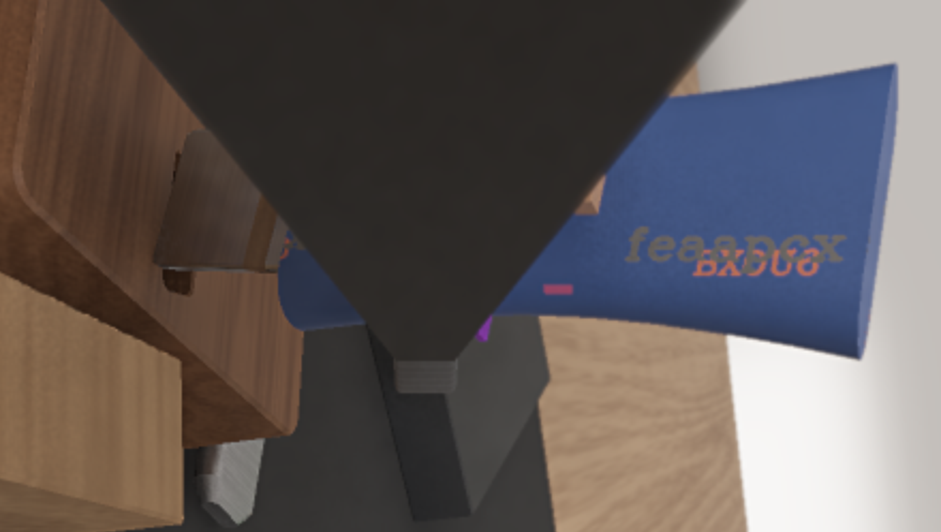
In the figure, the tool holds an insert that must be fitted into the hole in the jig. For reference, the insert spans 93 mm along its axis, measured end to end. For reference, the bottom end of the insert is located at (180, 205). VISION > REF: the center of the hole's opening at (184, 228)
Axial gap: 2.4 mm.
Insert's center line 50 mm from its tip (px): (512, 208)
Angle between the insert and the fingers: 69°
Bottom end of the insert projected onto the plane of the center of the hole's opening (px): (165, 208)
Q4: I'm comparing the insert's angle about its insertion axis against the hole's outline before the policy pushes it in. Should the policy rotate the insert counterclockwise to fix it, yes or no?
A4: No.
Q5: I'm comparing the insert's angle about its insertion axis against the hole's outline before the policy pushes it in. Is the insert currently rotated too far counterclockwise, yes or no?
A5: Yes.
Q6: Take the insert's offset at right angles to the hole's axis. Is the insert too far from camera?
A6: No
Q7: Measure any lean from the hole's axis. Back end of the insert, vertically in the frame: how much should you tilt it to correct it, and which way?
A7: 10°, up
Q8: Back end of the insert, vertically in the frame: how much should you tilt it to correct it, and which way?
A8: 10°, up
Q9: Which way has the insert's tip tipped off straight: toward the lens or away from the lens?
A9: Away from the lens, by 8°.
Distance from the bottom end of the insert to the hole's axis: 5 mm
